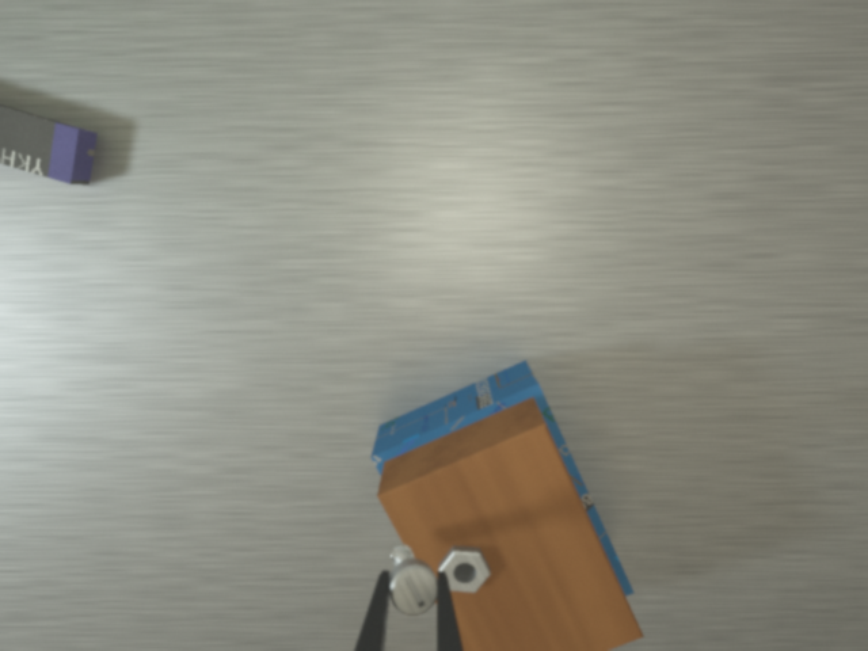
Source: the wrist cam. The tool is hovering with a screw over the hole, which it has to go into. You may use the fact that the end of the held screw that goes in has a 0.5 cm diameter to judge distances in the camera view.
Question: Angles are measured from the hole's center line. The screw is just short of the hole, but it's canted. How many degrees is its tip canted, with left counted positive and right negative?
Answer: +10°
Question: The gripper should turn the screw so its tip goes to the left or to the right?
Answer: So the tip goes to the right.
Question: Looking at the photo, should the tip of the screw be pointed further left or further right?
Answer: It should be pointed further right.
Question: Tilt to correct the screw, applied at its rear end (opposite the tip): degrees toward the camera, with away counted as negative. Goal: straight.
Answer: -17°
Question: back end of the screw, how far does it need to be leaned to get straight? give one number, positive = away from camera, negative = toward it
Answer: +17°
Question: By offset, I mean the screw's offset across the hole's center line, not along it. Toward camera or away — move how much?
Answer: 6.7 mm away from the camera.
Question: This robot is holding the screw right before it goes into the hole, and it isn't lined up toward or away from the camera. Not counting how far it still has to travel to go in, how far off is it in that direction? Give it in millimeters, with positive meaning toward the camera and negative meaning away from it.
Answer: +6.7 mm
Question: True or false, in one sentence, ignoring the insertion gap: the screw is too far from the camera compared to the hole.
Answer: False, it is not too far from the camera.
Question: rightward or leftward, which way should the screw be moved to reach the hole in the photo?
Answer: rightward
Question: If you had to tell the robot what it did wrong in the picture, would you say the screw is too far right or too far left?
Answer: I'd say it's too far left.
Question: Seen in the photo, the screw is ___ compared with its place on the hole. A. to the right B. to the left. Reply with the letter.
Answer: B
